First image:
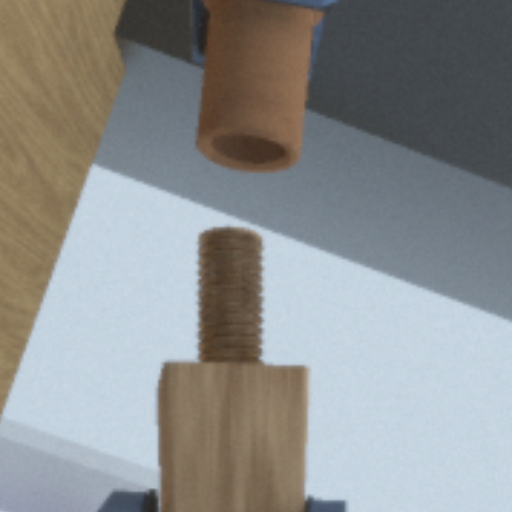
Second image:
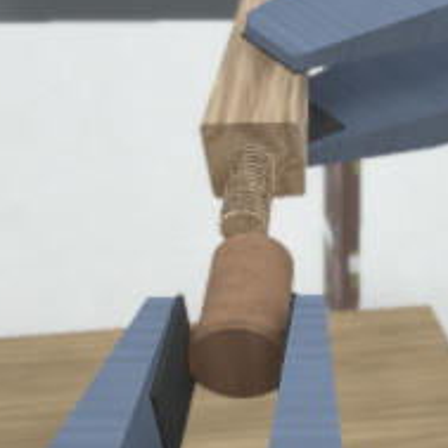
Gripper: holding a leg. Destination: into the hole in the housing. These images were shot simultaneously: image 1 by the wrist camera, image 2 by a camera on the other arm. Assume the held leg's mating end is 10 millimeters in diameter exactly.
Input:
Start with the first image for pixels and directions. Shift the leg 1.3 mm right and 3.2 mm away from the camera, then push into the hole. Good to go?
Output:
Not yet. That move goes the wrong way. Tilt the leg's tail end 5.6° left, pivoting on its tip. Shift the leg 1.3 mm right and 3.2 mm toward the camera. Then slide it straight in.
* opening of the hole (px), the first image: (248, 152)
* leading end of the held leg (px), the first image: (230, 237)
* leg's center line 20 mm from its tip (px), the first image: (230, 368)
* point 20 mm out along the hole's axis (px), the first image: (234, 282)
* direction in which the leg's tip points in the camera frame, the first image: [-0.02, -0.99, 0.17]
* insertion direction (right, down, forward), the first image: [0.08, -0.98, 0.17]
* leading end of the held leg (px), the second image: (243, 230)
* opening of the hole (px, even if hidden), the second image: (253, 264)
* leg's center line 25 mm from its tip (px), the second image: (255, 152)
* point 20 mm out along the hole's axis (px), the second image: (262, 202)
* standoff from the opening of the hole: 12.2 mm
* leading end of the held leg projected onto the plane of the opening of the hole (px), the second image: (236, 268)
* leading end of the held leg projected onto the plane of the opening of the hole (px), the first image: (238, 160)

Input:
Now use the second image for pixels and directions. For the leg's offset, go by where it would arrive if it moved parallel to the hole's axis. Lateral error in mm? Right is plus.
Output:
-3.0 mm

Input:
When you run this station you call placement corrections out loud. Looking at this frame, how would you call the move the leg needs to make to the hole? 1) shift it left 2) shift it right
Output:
2
